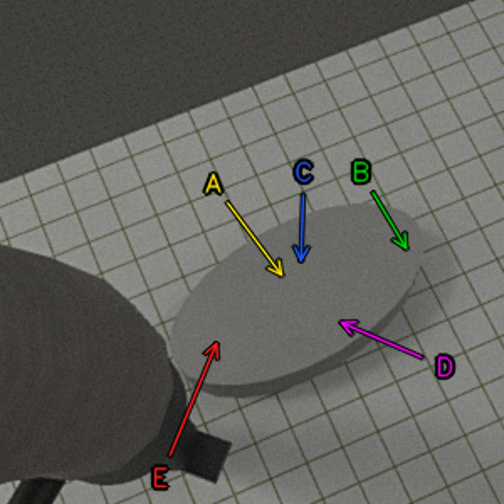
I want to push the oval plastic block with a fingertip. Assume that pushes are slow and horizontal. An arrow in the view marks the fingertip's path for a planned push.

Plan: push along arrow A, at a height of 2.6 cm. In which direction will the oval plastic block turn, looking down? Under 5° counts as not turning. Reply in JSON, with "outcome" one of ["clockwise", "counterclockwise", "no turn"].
{"outcome": "no turn"}

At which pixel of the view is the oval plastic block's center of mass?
(299, 301)
